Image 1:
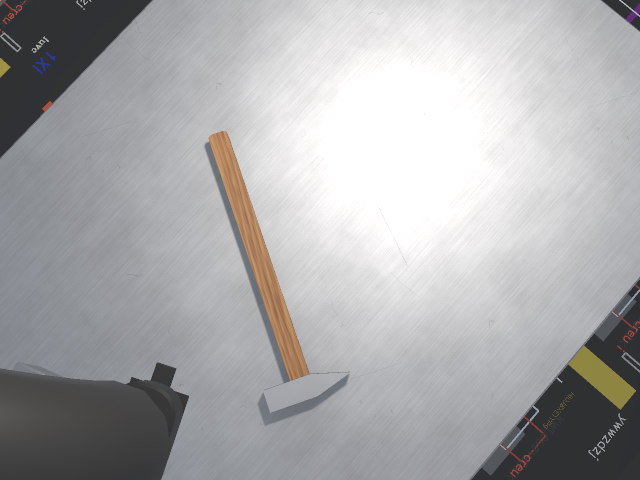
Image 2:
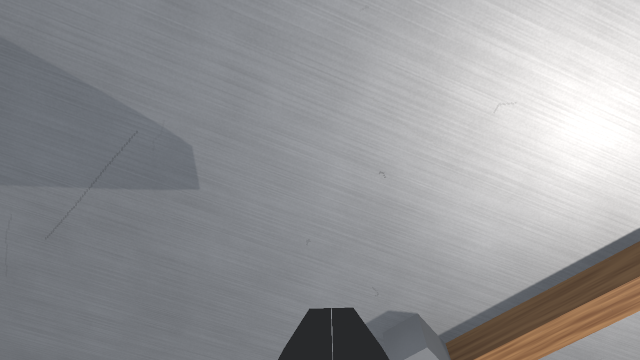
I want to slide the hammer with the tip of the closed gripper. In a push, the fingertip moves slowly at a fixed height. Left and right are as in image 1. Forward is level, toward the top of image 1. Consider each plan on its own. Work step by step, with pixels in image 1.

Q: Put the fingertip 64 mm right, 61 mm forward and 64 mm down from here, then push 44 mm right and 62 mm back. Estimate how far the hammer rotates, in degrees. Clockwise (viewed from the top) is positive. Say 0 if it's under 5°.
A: Center of mass: [293, 366]
Path: [256, 344] to [304, 413]
Looking along the push, its line passes 16 mm right of the center of mass.
Pushing on the right turns it counterclockwise.
Answer: -35

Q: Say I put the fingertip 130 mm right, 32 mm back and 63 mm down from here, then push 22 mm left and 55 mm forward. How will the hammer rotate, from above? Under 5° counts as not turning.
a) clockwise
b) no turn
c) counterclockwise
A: Center of mass: [293, 366]
Path: [328, 448] to [303, 386]
Looking along the push, its line passes 2 mm right of the center of mass.
That leaves almost no lever to turn it.
Answer: b

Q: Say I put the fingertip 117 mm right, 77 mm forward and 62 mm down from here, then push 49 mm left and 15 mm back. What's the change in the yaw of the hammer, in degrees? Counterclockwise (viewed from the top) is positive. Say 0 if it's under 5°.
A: Center of mass: [293, 366]
Path: [313, 326] to [260, 343]
Looking along the push, its line passes 29 mm right of the center of mass.
Pushing on the right turns it counterclockwise.
Answer: 41

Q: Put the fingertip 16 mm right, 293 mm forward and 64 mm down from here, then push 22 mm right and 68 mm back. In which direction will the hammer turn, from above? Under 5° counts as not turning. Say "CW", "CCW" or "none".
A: Center of mass: [293, 366]
Path: [207, 98] to [229, 168]
Looking along the push, its line passes 1 mm right of the center of mass.
That leaves almost no lever to turn it.
Answer: none

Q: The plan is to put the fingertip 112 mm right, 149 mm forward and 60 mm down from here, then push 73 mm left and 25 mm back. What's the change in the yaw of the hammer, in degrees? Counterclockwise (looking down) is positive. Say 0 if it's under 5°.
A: Center of mass: [293, 366]
Path: [308, 247] to [228, 275]
Looking along the push, its line passes 98 mm right of the center of mass.
Pushing on the right turns it counterclockwise.
Answer: 25
